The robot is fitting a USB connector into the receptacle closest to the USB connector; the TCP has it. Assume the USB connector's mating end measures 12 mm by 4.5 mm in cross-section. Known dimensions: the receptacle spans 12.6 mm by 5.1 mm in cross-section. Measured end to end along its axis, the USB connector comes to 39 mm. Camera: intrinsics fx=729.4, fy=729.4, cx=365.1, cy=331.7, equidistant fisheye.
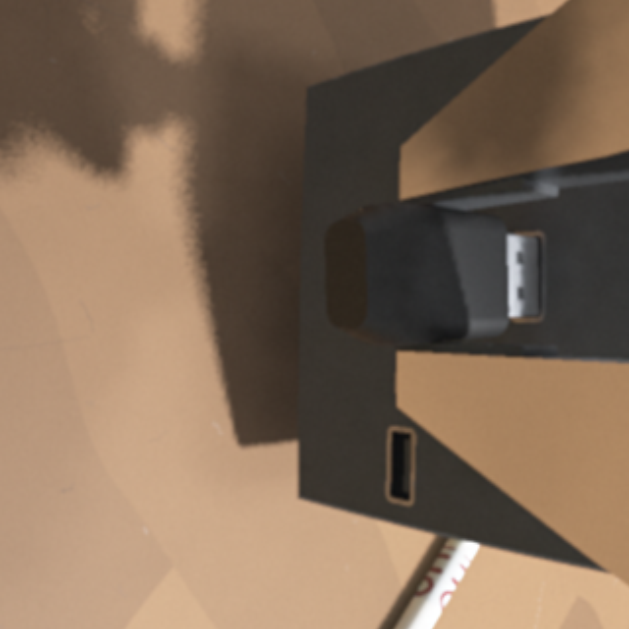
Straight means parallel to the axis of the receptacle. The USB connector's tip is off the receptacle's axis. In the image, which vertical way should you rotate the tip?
Down
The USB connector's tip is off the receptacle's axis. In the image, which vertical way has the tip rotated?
Up
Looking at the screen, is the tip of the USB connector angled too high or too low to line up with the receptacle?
Too high
